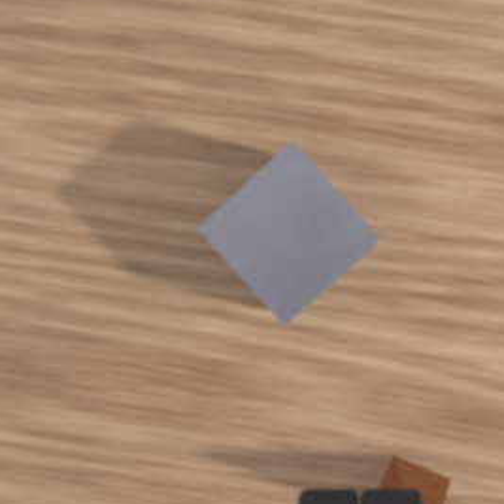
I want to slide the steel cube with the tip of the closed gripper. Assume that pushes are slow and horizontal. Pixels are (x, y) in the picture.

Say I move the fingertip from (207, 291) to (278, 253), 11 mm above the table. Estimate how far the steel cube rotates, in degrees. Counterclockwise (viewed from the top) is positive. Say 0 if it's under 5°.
0
